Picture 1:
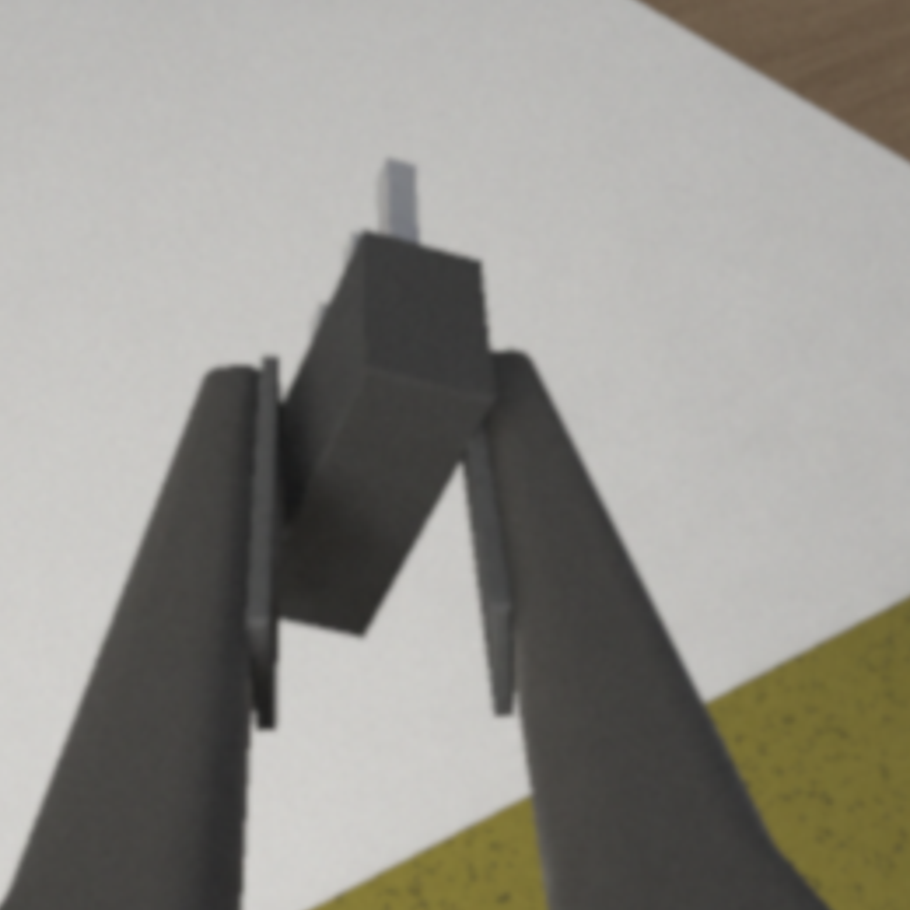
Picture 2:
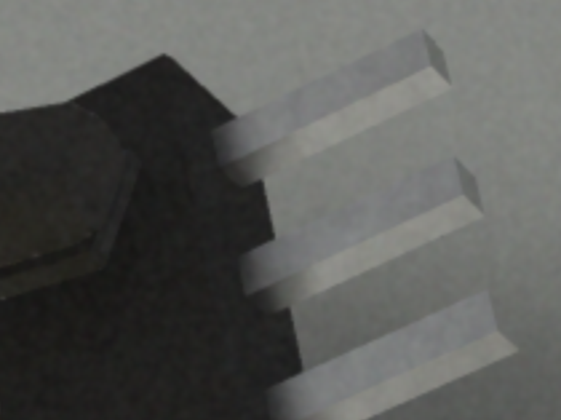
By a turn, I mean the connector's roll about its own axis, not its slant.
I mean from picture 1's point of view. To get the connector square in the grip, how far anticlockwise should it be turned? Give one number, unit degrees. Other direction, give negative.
22

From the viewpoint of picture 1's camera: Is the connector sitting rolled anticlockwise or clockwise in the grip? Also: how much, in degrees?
22° clockwise
